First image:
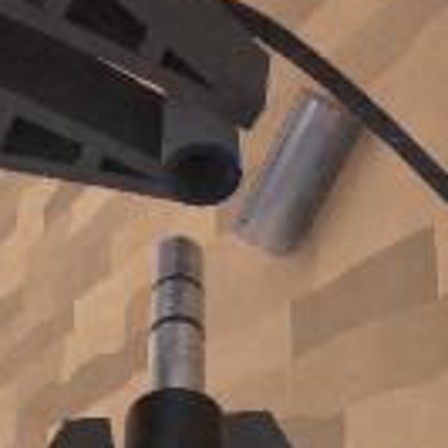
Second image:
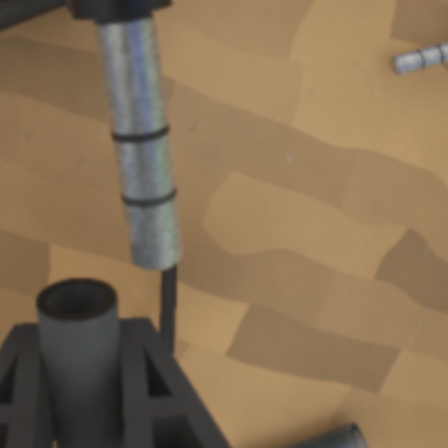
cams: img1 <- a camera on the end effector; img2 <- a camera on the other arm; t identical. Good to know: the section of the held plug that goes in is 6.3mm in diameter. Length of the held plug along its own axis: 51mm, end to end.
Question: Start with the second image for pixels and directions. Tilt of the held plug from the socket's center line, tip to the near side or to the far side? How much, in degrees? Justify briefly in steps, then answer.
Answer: Tip at [157, 261]
20 mm back along its center line: [136, 102]
If it were straight, that would be at [153, 97]
The difference has a component of 2.5 px to the near side
At about 2.18 px/mm, that's 2.5 / 2.18 = 1.1 mm
Its rear end leans asin(1.1 / 20) = 3° that way, so its tip points to the far side
Final answer: Far side, 3°

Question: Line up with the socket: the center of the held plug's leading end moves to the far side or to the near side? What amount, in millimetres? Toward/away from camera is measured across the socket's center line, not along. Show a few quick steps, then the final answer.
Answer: The second image: tip at [157, 261], socket at [76, 298]
The first image: tip at [178, 251], socket at [201, 175]
Let g be the gap along the axis, d the offset away from the second image's camera, and s the offset to the right in the second image
s ≈ 10.0 mm
In the second image it looks 3.5 mm out along the axis: 0.85 g + 0.53 d - 0.04 s = 3.5
In the first image it looks -3.3 mm across the axis (right is positive): 0.87 d - 0.5 s = -3.3
Solving: g = 3.4 mm, d = 2.0 mm
Final answer: Near side, 2.0 mm

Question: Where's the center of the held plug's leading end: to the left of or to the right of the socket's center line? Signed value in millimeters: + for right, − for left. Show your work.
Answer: Tip at [157, 261], socket at [76, 298]
Gap along the axis ≈ 3.4 mm
Pushed straight in, it lands at [157, 285]
Its miss has a component of 81.8 px right
Scale that way ≈ 8.2 px/mm
Offset = 81.8 / 8.2 = 10.0 mm
Final answer: 10.0

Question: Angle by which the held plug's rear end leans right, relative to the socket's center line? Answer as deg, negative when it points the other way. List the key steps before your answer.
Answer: Tip at [157, 261]
20 mm back along its center line: [136, 102]
If it were straight, that would be at [153, 97]
The difference has a component of 17.8 px left
At about 9.36 px/mm, that's 17.8 / 9.36 = 1.9 mm
Its rear end leans asin(1.9 / 20) = 5° that way, so its tip points right
Final answer: -5
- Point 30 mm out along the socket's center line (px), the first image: [206, 358]
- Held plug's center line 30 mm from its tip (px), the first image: [175, 423]
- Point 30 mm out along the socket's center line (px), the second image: [54, 45]
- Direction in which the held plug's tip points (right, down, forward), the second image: [0.16, 0.85, 0.50]
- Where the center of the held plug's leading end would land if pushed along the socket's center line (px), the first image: [178, 234]
